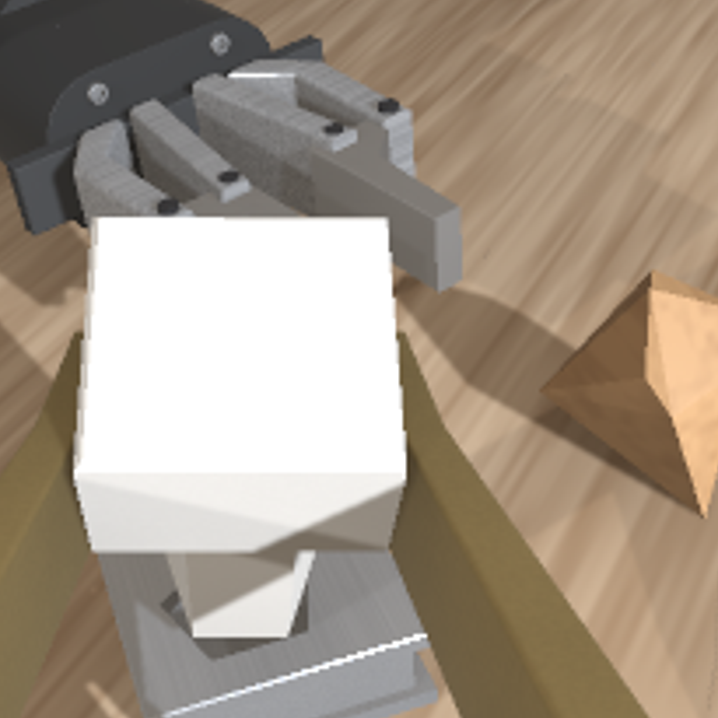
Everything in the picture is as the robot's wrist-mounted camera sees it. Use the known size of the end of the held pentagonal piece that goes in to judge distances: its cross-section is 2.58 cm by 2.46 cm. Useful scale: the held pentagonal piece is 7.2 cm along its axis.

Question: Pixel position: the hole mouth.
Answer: [241, 599]

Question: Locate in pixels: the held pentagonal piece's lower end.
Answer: [240, 580]

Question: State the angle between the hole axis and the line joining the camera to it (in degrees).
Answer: 45

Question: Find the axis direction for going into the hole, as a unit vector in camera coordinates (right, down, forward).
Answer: [0.12, 0.75, 0.65]

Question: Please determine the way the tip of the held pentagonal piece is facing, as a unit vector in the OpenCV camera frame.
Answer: [-0.02, 0.48, 0.88]

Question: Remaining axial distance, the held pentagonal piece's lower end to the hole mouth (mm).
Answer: 5.5 mm

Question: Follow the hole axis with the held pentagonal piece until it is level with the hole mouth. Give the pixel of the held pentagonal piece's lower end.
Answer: [244, 602]

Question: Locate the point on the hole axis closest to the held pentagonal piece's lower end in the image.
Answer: [237, 577]

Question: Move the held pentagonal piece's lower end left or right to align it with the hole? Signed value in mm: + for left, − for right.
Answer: 0.5

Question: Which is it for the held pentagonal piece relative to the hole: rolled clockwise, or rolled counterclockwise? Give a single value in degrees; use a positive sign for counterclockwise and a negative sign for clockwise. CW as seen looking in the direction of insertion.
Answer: -17

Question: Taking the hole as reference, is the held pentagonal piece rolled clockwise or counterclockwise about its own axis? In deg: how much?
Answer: 17 deg clockwise

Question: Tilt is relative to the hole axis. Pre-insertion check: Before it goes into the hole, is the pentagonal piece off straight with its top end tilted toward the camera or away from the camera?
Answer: Its top end is tilted 22° toward the camera.

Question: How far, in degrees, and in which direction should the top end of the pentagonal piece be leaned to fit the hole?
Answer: 4° to the left
